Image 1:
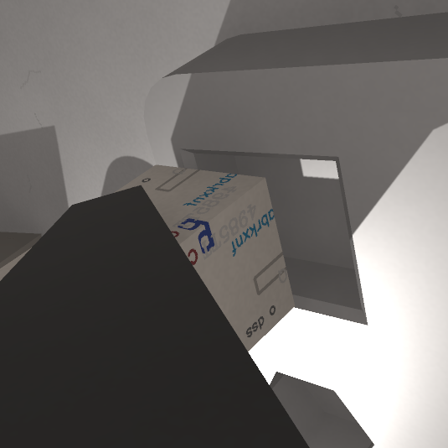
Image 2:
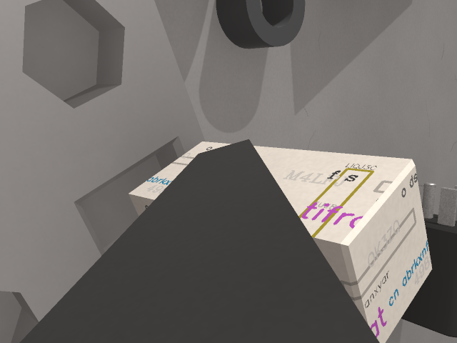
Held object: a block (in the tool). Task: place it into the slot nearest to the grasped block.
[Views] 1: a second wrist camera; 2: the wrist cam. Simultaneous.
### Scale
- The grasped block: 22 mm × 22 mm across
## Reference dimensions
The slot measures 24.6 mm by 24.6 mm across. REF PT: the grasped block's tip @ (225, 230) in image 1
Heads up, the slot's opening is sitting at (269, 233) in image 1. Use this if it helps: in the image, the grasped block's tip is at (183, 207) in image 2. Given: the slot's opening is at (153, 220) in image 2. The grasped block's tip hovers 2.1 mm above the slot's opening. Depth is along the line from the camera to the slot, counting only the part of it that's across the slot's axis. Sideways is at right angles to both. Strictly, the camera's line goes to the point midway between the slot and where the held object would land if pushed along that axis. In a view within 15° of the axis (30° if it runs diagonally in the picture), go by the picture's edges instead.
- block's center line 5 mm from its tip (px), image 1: (205, 247)
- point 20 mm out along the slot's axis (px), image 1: (189, 308)
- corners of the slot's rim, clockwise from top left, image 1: (188, 157), (330, 165), (357, 315), (223, 284)
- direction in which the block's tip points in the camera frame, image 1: [0.71, -0.49, 0.50]
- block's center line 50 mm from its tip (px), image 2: (395, 258)
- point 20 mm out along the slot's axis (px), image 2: (212, 242)
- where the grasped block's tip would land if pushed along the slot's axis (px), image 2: (177, 206)
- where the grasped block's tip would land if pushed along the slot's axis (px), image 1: (233, 224)
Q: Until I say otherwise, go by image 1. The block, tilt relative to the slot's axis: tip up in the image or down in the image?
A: down
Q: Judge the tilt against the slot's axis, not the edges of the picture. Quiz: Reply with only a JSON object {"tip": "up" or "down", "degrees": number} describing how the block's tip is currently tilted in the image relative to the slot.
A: {"tip": "down", "degrees": 2}
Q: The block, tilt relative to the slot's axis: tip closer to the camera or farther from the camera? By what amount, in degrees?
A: closer, 3°
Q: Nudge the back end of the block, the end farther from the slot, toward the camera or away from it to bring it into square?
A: Toward the camera
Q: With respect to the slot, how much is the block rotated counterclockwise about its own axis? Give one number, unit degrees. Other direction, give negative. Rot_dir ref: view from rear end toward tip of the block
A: 0
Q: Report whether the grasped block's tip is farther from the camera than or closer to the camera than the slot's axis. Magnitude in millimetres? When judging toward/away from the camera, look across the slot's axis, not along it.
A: farther, 5 mm
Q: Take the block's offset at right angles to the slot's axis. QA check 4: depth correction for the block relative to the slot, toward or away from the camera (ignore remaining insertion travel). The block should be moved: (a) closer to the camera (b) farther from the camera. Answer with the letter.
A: a
